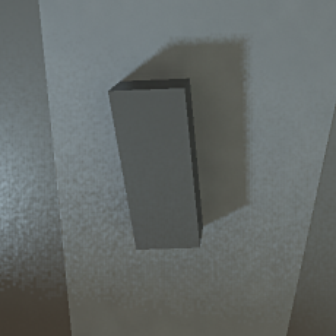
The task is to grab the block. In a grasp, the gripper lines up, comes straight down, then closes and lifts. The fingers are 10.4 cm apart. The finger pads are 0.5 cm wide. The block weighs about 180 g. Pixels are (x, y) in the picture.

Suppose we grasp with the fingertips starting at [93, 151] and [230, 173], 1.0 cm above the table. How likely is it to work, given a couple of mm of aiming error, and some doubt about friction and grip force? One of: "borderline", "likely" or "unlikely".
likely
